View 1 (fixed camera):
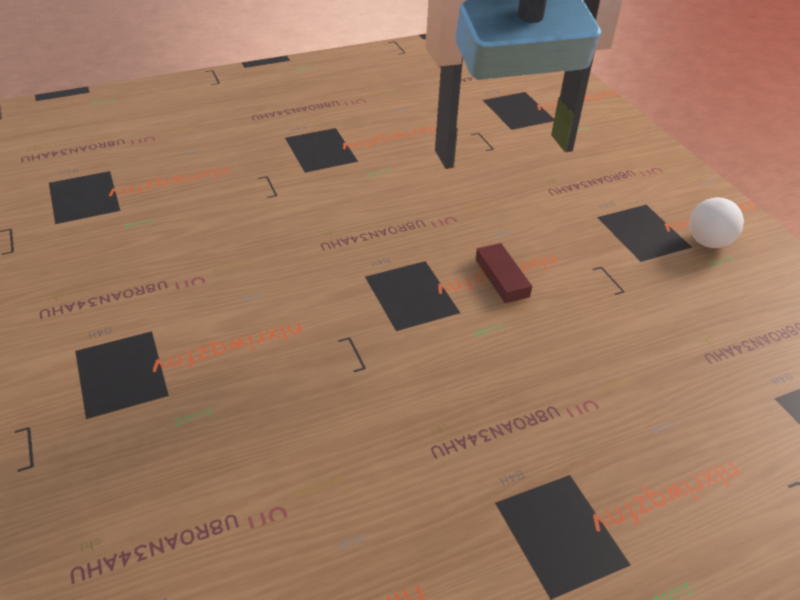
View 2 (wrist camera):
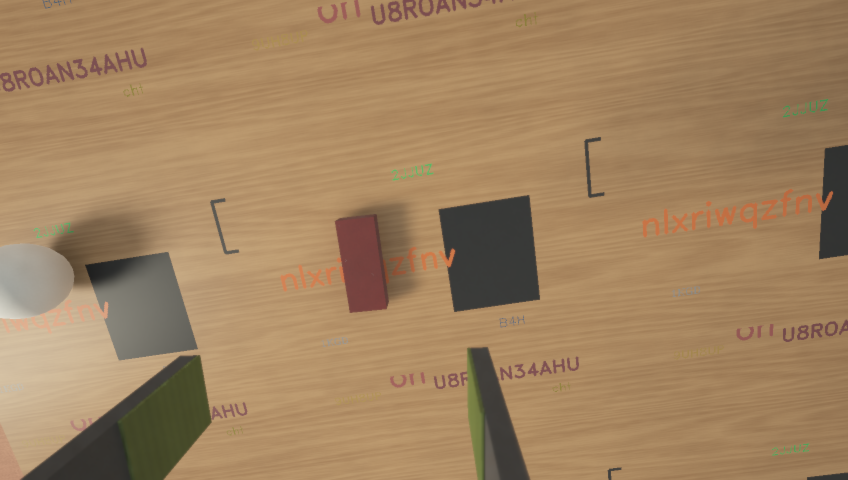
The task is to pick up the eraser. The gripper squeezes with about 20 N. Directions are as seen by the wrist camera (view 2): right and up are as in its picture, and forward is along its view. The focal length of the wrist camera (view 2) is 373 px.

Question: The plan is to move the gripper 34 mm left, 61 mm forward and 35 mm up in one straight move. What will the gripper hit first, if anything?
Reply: Nothing
